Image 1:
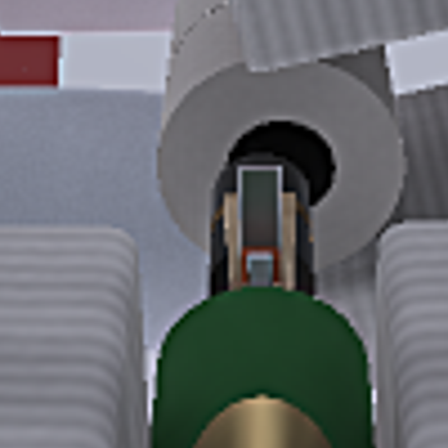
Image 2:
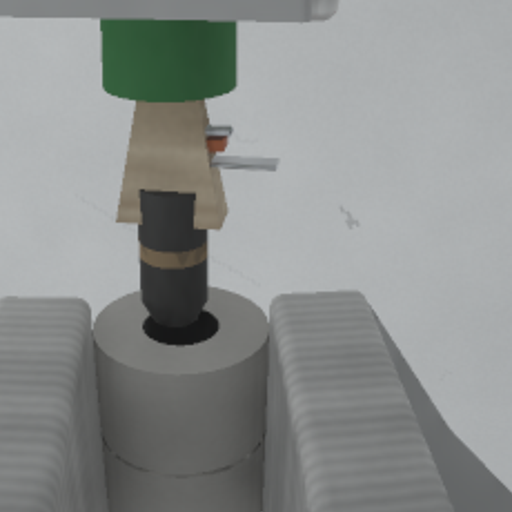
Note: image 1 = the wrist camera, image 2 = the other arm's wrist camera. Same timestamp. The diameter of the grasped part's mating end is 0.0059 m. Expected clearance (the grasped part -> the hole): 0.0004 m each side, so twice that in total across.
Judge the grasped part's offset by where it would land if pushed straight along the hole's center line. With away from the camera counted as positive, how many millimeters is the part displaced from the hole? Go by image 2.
1 mm
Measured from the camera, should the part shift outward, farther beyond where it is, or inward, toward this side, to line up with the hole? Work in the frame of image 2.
Inward
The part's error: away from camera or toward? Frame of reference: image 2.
Away from the camera.
